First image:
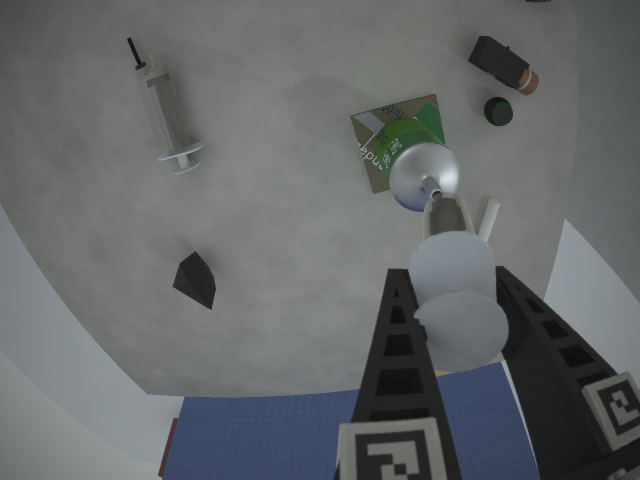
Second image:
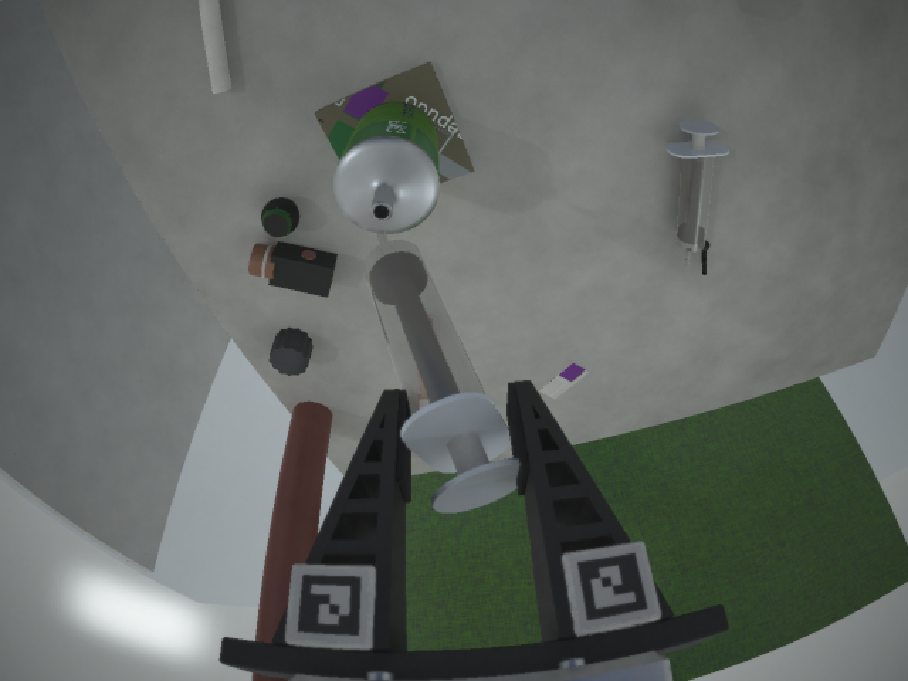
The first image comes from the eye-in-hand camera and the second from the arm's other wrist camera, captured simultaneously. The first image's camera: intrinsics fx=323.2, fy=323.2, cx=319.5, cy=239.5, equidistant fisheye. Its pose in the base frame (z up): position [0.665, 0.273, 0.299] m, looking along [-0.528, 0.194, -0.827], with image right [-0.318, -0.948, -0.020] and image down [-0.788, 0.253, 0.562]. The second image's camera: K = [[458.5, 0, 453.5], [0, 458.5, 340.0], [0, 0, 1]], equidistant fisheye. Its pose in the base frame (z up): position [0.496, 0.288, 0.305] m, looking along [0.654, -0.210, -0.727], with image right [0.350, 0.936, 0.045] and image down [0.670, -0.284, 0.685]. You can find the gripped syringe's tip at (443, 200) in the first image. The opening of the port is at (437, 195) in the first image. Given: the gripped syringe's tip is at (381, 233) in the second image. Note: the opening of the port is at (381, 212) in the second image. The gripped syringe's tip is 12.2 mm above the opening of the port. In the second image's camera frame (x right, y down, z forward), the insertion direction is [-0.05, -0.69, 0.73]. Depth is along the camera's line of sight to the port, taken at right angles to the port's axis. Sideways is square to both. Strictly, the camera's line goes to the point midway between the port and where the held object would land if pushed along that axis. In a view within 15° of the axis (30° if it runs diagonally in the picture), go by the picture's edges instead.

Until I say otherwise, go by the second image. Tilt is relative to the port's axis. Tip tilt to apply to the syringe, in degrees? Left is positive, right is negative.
-18°

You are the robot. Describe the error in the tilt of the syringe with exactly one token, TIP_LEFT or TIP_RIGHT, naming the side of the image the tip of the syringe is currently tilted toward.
TIP_LEFT

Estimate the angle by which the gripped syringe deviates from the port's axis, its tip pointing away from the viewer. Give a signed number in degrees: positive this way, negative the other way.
-3

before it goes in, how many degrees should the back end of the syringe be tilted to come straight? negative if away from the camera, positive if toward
+3°

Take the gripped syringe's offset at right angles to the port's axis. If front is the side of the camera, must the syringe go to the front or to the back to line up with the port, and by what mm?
To the front, 2.8 mm.

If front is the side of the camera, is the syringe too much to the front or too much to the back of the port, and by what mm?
Too much to the back, 2.8 mm.
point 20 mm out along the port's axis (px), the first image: (448, 212)
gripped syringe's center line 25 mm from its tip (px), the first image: (446, 217)
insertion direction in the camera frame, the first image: [0.02, -0.56, 0.83]
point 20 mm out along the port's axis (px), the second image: (376, 236)
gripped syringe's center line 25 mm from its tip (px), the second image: (396, 273)
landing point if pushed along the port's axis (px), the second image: (383, 218)
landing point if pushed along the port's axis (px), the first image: (437, 191)

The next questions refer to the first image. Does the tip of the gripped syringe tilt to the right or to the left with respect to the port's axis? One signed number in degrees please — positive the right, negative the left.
8

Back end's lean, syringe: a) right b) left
b
